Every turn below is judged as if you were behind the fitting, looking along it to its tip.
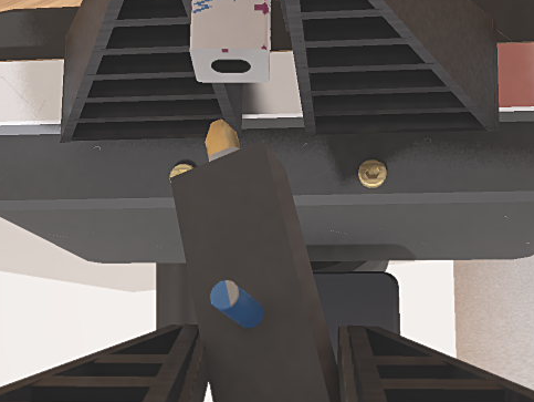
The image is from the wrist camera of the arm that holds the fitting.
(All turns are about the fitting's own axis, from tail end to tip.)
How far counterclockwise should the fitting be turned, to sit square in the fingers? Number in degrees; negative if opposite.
-20
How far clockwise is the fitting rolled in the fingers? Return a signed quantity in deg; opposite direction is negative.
-20
